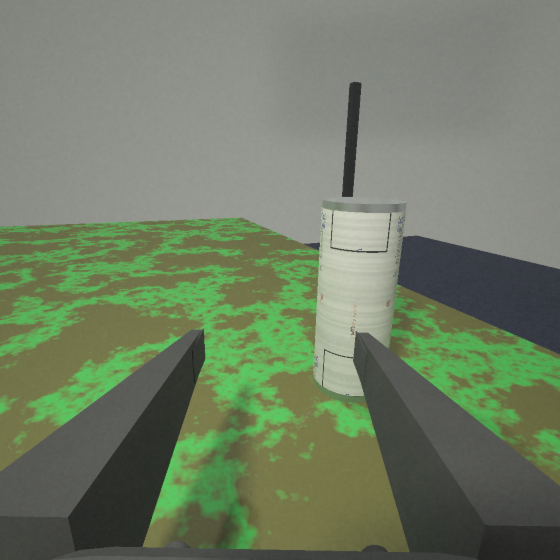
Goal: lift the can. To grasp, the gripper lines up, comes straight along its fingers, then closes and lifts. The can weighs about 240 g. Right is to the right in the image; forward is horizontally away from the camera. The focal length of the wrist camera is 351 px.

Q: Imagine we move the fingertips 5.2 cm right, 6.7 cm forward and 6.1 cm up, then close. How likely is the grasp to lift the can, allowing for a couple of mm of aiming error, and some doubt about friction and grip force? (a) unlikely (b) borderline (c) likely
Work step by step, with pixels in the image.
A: Open fingertips: (302, 209) and (421, 211)
Their height above the table: 12.8 cm
Way in: clear.
The fingers overlap it by 2.2 cm from their tips.
Width at the pads: 5.1 cm
Once gripped, the pads press on it about 15° from head-on.
Weight: about 240 g
Center of mass: (355, 297)
The pads can hold that.
Answer: c

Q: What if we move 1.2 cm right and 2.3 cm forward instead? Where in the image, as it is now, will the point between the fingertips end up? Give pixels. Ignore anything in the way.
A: (300, 326)

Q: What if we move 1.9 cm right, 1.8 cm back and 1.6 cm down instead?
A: (318, 394)

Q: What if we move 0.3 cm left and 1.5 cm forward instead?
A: (274, 331)

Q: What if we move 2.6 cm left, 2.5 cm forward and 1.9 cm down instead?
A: (234, 352)

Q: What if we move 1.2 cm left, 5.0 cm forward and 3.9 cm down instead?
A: (261, 361)

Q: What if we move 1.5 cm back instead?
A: (279, 360)

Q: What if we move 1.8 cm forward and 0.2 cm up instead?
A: (279, 325)
